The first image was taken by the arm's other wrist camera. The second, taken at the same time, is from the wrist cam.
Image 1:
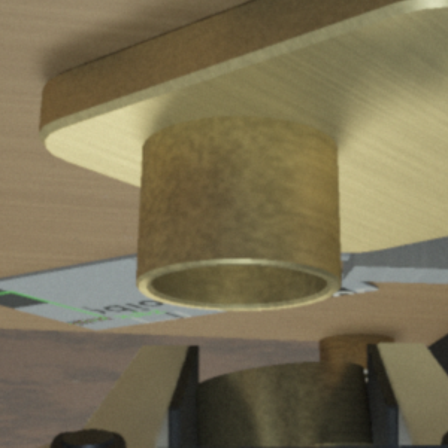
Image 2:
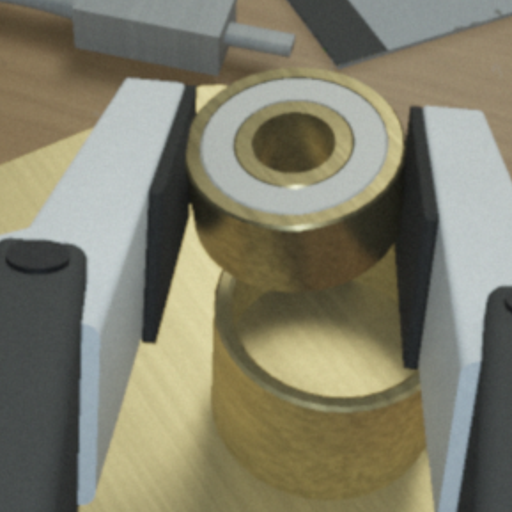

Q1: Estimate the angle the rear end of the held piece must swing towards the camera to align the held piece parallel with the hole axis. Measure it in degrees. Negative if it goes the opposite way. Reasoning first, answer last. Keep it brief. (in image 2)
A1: If it were straight, the held piece would be seen about 41° from end-on
It's seen about 41° from end-on
Its rear end leans 41 - 41 = 0°
=> 0

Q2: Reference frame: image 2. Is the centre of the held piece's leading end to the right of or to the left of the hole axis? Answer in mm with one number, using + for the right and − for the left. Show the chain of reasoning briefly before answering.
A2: Leading end at (298,207), hole at (336,304)
Gap along the axis ≈ 11.1 mm
Pushed straight in, it lands at (291,272)
Its miss has a component of 48.0 px to the left
Scale that way ≈ 9.03 px/mm
Offset = 48.0 / 9.03 = 5.3 mm
=> -5.3

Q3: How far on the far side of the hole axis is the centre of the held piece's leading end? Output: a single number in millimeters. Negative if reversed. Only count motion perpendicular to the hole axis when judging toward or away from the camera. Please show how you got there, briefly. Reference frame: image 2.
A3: Image 2: leading end at (298,207), hole at (336,304)
Image 1: leading end at (279,379), hole at (239,288)
Let g be the gap along the axis, d the offset away from image 2's camera, and s the offset to the right in image 2
s ≈ -5.3 mm
In image 2 it looks 9.4 mm out along the axis: 0.6 g + 0.8 d + 0.02 s = 9.4
In image 1 it looks 11.6 mm out along the axis: 0.97 g + 0.23 d = 11.6
Solving: g = 11.1 mm, d = 3.5 mm
=> 3.5

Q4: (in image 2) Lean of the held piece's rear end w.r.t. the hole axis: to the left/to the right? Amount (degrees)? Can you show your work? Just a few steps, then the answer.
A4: Leading end at (298,207)
10 mm back along its center line: (293,142)
If it were straight, that would be at (304,142)
The difference has a component of 10.5 px to the left
At about 10.02 px/mm, that's 10.5 / 10.02 = 1.0 mm
Its rear end leans asin(1.0 / 10) = 6° that way, so its leading end points to the right
=> 6° left

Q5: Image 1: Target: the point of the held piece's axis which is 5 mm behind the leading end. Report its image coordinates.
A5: (283,419)

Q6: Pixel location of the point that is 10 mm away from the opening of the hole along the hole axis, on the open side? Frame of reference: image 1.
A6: (238,366)

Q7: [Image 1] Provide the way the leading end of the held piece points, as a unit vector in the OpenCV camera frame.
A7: [-0.11, -0.91, 0.41]

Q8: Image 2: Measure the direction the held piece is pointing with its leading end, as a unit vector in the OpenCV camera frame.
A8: [0.06, 0.67, 0.74]

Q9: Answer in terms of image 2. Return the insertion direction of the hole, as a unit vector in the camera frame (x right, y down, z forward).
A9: [-0.05, 0.67, 0.74]

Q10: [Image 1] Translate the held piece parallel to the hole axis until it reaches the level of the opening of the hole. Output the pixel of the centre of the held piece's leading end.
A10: (278,295)

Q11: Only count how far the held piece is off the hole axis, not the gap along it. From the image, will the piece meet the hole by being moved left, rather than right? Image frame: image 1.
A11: Yes

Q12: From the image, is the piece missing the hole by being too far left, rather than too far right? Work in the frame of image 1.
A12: No

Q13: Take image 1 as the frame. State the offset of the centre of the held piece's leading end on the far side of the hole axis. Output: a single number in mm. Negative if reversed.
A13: 3.6

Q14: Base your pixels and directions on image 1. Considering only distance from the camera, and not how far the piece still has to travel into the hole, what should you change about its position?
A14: Move it closer to the camera
